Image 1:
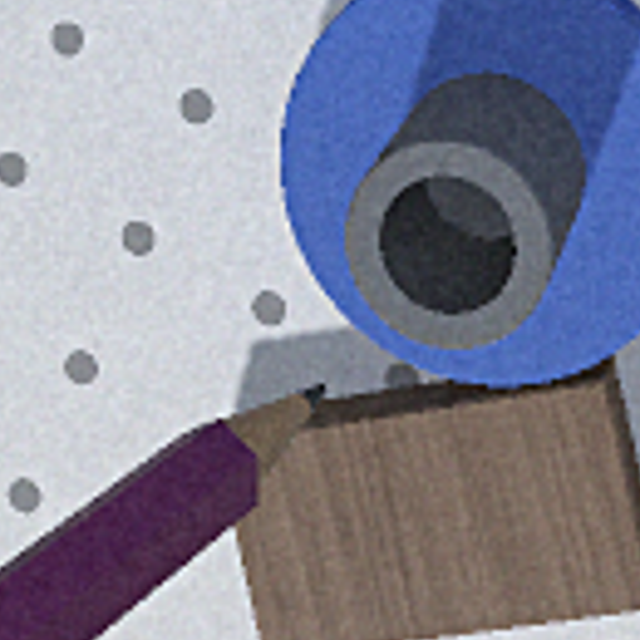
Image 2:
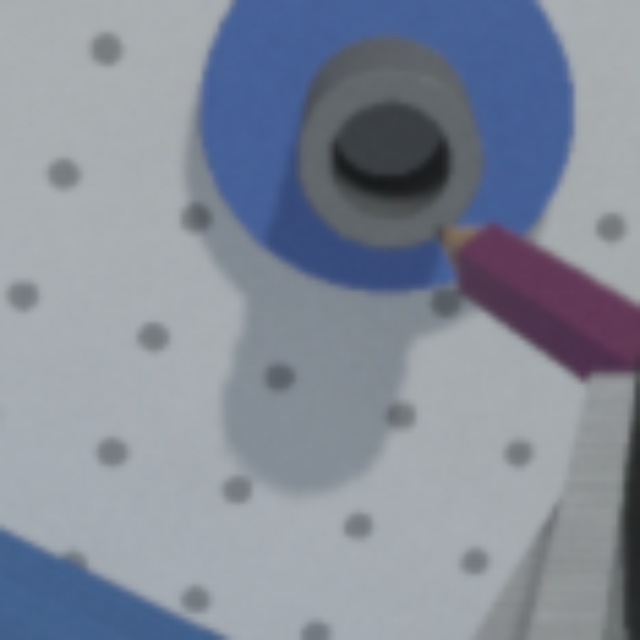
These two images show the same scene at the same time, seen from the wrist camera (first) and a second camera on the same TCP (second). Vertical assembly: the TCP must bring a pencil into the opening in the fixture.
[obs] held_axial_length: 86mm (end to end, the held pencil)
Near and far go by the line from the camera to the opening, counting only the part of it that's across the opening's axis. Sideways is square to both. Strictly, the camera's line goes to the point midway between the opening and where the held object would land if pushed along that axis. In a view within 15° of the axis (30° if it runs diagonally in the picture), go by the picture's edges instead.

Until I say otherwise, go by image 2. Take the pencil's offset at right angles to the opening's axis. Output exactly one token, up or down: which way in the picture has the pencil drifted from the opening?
up
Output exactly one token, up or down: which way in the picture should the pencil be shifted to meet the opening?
down
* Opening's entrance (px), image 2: (391, 161)
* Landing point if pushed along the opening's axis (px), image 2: (426, 153)
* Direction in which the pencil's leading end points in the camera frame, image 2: [-0.43, -0.22, 0.88]
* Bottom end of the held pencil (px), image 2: (438, 229)
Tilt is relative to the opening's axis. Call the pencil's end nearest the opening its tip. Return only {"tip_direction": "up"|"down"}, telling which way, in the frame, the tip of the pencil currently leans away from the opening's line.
{"tip_direction": "down"}
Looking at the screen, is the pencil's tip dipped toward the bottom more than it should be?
Yes
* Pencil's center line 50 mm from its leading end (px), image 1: (17, 627)
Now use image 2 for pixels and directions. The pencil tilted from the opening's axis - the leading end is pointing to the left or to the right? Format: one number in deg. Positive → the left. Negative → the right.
17
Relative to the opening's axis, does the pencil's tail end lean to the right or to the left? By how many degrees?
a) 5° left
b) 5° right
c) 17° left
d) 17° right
d
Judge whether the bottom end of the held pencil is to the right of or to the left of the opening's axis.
Right
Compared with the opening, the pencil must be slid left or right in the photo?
Left
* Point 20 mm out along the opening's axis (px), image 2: (393, 196)
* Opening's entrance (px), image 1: (447, 244)
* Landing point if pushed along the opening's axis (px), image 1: (407, 248)
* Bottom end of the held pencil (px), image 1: (322, 389)
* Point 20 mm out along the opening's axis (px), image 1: (411, 308)
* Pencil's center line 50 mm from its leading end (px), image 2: (604, 337)
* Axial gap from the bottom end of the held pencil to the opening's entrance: 41 mm
